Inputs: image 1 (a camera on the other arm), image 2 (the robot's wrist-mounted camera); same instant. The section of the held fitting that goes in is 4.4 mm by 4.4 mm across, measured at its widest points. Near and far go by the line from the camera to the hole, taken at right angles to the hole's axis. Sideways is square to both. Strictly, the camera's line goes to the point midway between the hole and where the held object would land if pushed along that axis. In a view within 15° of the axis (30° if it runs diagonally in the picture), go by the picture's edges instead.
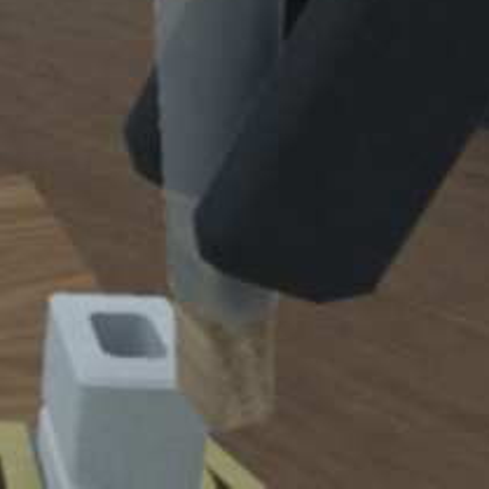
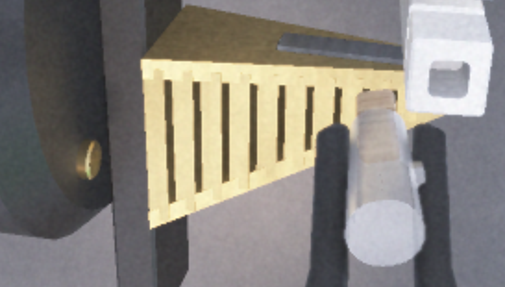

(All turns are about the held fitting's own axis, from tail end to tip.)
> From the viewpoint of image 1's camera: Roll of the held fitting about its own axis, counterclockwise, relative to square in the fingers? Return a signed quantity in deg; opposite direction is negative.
6

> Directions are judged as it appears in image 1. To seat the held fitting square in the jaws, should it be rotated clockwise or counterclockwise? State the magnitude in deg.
Clockwise, 6°
